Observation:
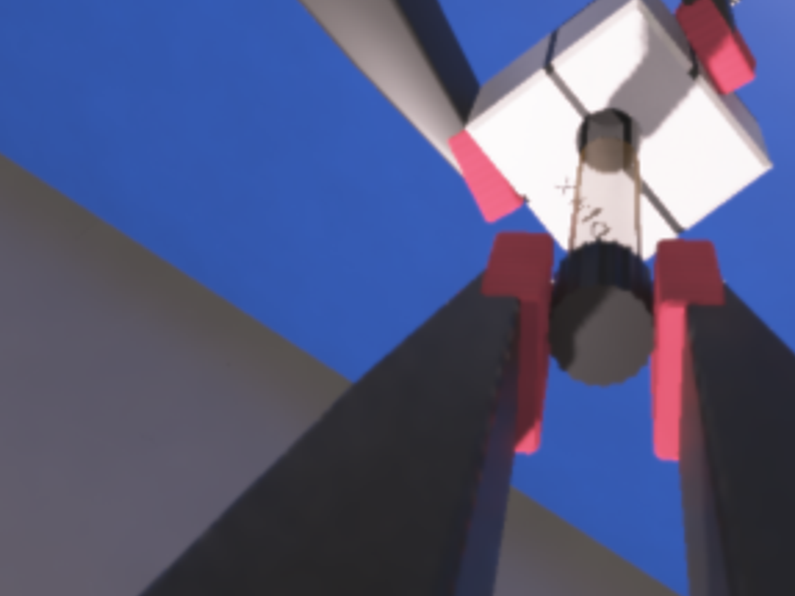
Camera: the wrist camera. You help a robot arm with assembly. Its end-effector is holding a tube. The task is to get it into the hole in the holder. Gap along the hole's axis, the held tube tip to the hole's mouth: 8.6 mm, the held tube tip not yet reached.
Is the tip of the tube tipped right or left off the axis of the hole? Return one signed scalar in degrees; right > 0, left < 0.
0
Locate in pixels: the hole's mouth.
(608, 140)
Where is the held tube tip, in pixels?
(608, 164)
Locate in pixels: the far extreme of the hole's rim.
(607, 172)
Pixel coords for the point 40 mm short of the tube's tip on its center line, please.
(601, 322)
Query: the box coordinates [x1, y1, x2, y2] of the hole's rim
[575, 108, 642, 172]
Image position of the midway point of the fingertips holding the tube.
(602, 303)
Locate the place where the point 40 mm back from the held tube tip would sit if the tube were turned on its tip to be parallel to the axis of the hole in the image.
(603, 322)
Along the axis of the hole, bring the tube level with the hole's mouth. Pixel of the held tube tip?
(609, 141)
